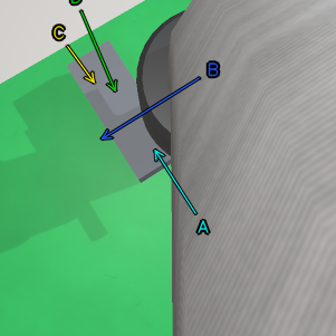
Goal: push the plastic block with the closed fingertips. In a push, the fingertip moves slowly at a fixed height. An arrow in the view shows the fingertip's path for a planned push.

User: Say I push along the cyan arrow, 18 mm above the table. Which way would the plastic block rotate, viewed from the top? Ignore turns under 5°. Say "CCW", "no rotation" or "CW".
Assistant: no rotation
